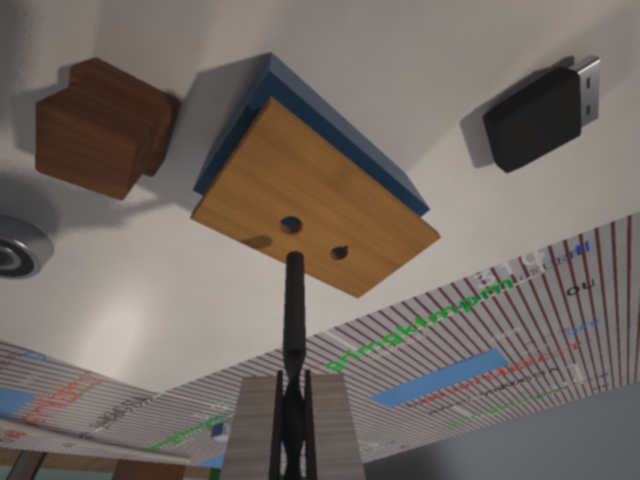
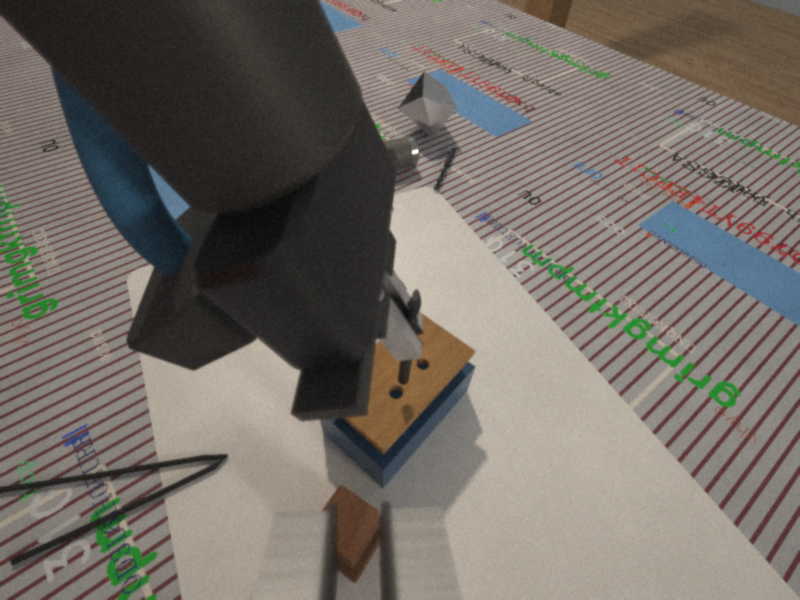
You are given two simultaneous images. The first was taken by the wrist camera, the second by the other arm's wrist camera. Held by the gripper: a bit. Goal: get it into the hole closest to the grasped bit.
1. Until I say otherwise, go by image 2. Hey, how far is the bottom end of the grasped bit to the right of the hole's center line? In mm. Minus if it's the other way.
+2.9
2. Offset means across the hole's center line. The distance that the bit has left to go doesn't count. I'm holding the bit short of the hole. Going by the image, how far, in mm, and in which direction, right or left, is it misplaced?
2.9 mm, right
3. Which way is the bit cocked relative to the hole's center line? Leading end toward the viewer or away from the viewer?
Away
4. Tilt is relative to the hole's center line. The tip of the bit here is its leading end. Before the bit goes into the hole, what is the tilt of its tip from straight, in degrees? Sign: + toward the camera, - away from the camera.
-2.9°
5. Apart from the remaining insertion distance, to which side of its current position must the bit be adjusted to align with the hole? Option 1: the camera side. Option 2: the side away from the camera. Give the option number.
1
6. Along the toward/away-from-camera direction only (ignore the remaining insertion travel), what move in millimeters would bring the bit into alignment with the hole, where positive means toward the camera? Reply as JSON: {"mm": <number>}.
{"mm": 0.9}
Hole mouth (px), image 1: (290, 226)
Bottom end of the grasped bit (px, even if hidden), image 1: (295, 256)
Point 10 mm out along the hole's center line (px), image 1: (291, 249)
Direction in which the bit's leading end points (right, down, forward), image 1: [-0.06, -0.68, 0.73]
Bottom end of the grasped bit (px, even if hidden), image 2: (403, 380)
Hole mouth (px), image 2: (395, 391)
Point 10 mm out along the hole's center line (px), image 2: (396, 381)
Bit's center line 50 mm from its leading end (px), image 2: (412, 318)
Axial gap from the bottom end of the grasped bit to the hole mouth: 9.9 mm
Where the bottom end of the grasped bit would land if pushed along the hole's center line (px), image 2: (402, 390)
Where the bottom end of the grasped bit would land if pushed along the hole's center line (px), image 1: (293, 233)
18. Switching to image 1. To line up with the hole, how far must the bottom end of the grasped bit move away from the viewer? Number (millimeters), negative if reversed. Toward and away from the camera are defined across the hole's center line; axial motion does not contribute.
-2.9
